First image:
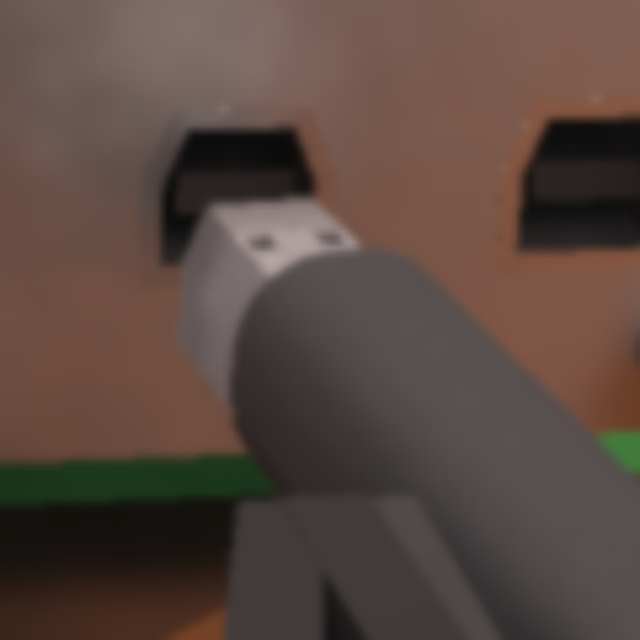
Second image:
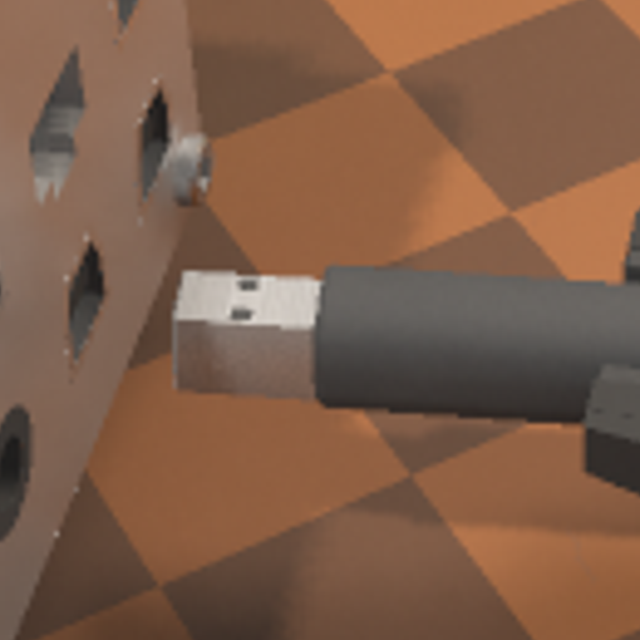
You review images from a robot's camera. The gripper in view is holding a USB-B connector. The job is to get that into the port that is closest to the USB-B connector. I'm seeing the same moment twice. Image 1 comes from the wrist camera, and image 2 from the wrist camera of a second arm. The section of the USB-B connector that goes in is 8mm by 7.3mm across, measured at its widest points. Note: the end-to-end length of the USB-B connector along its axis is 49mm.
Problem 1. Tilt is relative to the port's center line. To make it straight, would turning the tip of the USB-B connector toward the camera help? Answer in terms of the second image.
No
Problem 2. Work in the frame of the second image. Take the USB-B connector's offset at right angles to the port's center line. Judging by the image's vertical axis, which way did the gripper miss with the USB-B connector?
Down
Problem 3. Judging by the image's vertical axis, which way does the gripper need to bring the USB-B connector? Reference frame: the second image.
Up
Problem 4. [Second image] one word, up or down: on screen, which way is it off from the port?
down
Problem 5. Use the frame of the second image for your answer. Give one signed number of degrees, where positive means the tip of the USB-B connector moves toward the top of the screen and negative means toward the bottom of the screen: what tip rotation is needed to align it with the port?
4
